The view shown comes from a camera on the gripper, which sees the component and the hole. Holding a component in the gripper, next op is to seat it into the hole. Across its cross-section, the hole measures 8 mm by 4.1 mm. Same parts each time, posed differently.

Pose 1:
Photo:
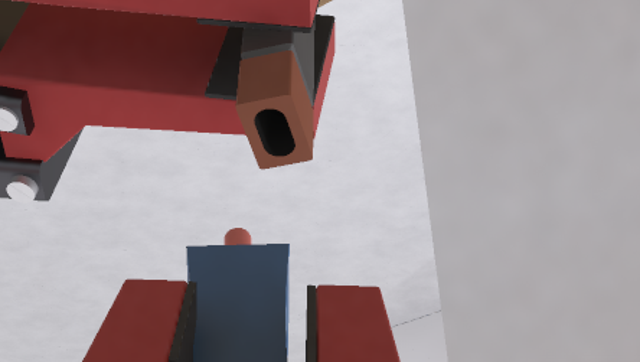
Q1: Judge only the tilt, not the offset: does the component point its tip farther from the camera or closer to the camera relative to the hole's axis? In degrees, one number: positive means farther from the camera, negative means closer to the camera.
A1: +8

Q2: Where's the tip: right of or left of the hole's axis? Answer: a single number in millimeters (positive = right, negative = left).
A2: -3.4

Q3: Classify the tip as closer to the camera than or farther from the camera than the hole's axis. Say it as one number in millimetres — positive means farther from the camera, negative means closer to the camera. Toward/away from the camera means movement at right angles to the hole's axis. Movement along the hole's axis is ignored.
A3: +2.1

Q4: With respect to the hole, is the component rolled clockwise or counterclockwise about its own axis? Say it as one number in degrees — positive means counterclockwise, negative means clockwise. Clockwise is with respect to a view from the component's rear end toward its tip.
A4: -16

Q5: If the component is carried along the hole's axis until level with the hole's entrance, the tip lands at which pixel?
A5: (246, 143)

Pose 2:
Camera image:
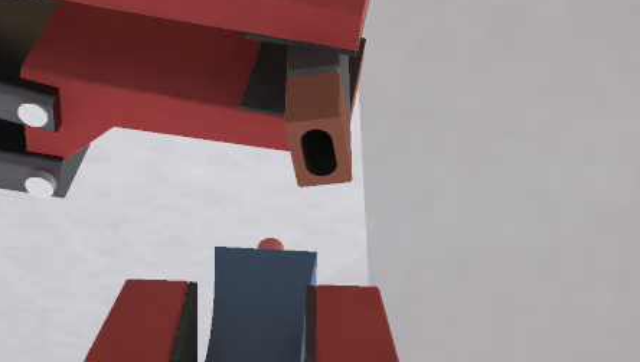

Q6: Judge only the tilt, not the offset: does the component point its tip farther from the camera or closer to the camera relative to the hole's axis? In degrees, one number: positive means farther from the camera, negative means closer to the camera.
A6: +12

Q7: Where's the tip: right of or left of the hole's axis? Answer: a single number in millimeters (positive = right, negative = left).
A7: -5.4

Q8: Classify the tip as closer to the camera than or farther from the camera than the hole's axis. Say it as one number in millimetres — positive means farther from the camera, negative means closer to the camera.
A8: -0.3

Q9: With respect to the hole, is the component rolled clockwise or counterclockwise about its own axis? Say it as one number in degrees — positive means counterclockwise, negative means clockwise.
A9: -10

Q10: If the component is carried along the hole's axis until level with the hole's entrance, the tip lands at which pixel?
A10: (276, 149)

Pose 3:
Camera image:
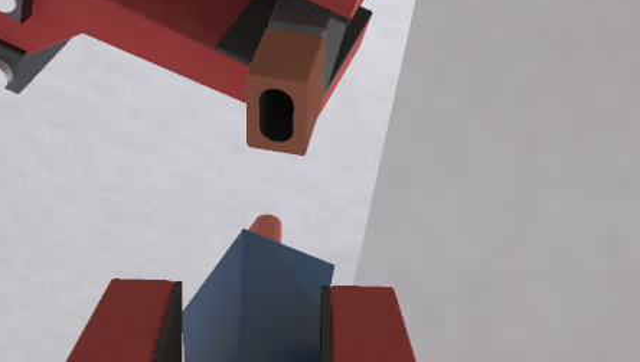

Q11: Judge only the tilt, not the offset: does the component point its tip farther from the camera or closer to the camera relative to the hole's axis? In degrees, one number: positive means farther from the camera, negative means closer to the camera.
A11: +3

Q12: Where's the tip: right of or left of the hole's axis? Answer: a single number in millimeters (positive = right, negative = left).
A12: +2.7

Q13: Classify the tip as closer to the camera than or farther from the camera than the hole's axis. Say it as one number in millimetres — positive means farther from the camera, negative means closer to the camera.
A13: +7.8

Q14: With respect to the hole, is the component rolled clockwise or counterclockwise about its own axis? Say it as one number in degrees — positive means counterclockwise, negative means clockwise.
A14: -28

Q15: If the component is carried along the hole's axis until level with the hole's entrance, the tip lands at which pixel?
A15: (281, 169)

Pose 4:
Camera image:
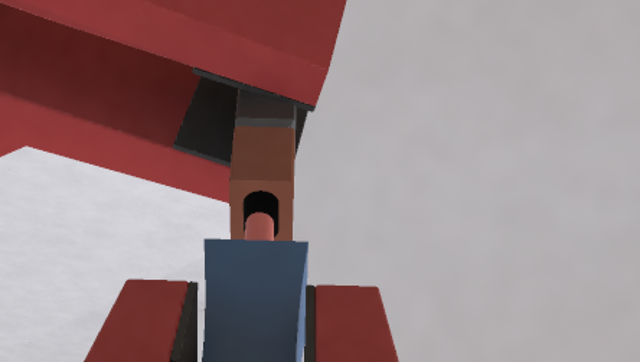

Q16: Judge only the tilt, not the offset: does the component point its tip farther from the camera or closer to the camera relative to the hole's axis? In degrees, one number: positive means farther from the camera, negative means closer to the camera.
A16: 0

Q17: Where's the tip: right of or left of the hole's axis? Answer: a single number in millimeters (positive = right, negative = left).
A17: 0.0

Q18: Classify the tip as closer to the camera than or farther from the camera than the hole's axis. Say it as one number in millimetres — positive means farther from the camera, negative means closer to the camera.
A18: 0.0

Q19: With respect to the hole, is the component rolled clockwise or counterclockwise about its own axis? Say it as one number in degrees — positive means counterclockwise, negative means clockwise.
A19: 0

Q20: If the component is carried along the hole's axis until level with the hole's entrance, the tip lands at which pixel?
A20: (261, 216)

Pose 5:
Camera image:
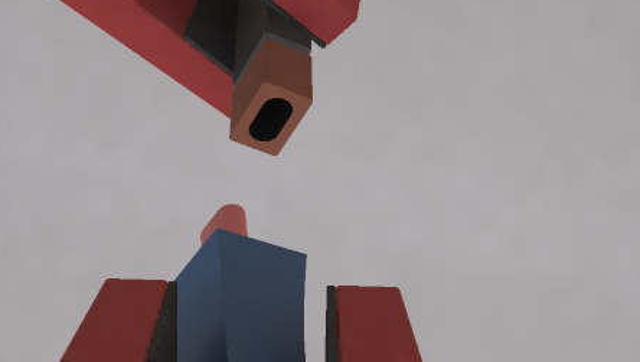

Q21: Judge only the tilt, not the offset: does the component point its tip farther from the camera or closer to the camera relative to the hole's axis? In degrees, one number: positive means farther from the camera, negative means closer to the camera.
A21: -4

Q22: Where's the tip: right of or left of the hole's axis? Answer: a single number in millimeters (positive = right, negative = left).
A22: -5.2

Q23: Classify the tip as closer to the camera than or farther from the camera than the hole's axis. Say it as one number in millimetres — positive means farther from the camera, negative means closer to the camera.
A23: -5.7

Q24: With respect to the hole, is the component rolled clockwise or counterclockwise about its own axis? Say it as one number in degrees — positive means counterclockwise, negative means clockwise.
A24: -4

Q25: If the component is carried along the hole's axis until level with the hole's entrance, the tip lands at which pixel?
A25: (231, 84)

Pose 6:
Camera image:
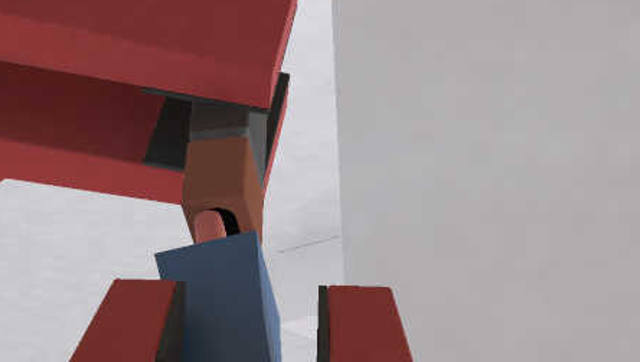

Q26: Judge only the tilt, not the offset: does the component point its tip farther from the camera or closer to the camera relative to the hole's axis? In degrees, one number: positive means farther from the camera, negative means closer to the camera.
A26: +3

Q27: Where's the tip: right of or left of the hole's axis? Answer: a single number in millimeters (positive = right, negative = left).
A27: -1.2

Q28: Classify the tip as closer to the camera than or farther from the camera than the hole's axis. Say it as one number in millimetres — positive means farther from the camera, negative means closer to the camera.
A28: -0.5

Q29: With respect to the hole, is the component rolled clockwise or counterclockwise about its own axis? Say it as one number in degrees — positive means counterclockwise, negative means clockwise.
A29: 0

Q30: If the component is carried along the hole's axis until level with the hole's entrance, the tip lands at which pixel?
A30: (211, 227)

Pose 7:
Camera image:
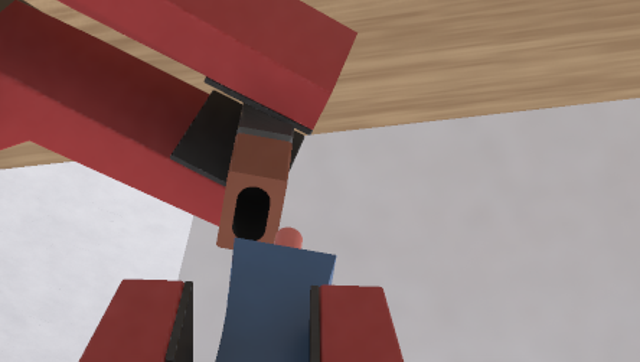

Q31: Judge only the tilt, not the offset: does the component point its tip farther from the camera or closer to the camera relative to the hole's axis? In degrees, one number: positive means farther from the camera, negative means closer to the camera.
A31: -5

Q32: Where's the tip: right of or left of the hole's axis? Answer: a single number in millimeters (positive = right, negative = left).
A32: +4.7

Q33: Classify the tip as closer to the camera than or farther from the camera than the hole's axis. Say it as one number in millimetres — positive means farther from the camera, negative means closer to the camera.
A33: -2.1

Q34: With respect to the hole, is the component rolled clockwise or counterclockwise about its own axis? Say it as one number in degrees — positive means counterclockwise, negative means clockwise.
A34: +3

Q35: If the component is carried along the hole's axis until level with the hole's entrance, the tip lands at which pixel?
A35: (292, 206)

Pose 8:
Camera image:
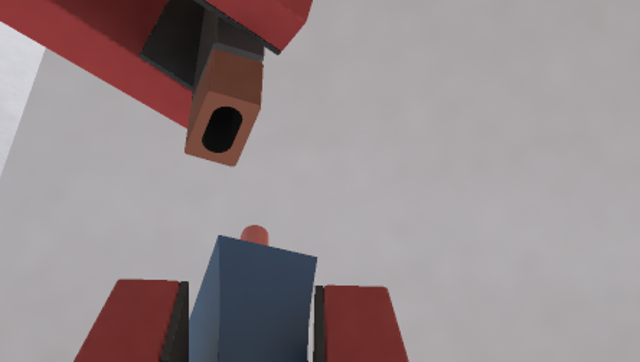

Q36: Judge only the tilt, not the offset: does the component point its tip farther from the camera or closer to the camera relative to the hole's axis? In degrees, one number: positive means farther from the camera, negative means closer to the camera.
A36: +5

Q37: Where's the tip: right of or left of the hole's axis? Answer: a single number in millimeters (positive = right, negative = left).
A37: +4.6

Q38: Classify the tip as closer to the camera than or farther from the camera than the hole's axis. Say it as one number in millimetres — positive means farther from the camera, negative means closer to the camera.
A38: -1.3

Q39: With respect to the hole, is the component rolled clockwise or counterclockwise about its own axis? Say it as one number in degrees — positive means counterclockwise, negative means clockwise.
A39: +3

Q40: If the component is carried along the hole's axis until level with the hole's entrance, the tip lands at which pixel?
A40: (258, 124)
